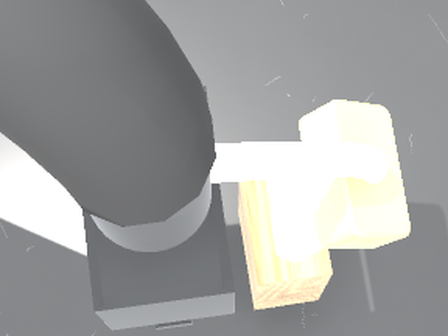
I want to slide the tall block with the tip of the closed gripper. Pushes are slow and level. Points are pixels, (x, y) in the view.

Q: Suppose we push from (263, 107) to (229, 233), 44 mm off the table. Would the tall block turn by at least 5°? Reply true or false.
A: true
